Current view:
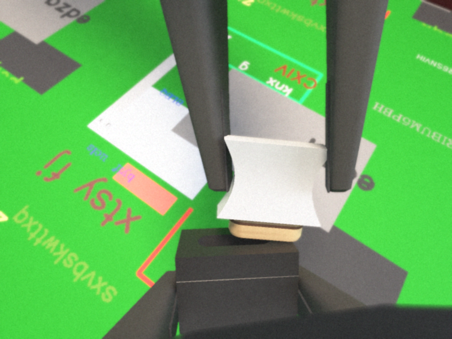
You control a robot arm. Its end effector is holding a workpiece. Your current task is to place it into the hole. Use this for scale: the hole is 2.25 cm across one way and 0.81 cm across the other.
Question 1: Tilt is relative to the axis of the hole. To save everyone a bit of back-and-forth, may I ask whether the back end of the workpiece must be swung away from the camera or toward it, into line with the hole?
Away

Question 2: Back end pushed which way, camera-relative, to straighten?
Away from the camera.

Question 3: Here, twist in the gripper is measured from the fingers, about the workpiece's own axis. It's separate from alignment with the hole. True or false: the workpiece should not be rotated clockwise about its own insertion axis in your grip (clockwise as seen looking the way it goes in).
False

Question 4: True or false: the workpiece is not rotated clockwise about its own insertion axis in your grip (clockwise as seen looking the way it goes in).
True

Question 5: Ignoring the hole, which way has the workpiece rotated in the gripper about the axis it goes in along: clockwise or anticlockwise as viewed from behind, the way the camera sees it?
anticlockwise

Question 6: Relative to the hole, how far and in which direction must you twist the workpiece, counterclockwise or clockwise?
Twist it 3° counterclockwise.

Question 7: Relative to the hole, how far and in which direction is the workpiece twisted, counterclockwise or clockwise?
It's twisted 3° clockwise.

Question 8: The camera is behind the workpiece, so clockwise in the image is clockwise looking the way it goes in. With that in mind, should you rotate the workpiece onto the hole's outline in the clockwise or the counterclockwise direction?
Rotate it in the counterclockwise direction.

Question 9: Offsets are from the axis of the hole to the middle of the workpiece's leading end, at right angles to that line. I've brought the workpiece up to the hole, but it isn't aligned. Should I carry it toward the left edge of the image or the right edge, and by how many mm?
The left edge, 9.0 mm

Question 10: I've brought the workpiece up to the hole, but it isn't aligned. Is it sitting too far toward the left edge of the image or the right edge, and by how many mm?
The right edge, 9.0 mm

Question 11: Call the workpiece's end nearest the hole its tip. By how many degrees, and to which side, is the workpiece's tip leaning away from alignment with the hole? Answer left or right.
7 degrees, left

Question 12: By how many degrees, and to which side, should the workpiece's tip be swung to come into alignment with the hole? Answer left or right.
7 degrees, right

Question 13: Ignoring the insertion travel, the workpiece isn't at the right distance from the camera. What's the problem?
It's too far from the camera.

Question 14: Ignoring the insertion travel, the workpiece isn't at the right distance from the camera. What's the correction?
Bring it closer to the camera.
